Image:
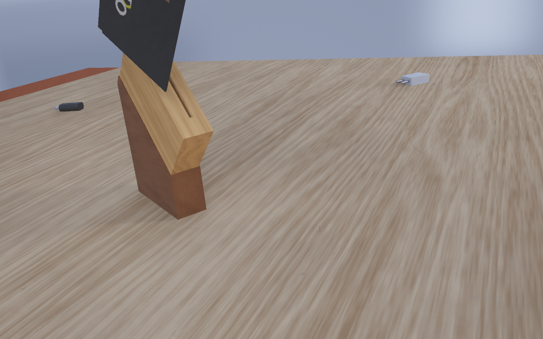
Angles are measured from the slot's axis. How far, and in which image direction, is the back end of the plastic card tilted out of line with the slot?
2° to the left
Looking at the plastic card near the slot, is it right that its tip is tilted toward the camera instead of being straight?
Yes
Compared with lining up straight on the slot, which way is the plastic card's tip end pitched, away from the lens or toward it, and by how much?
Toward the lens, 7°
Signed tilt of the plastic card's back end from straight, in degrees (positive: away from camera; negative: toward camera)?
+7°
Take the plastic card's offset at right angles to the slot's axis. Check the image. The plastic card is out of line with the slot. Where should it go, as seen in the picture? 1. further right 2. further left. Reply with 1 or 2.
1
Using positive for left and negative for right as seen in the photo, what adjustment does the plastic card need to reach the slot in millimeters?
-20.4 mm
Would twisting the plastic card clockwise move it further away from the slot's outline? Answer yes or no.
No
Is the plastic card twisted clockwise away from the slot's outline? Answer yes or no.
No
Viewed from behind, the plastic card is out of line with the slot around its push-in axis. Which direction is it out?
Counterclockwise
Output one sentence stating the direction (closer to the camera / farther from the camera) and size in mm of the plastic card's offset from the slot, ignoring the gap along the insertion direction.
The plastic card is 1.3 mm closer to the camera.
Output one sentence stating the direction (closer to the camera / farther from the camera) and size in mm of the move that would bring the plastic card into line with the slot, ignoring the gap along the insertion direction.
Move it 1.3 mm farther from the camera.
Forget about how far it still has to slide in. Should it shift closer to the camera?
No
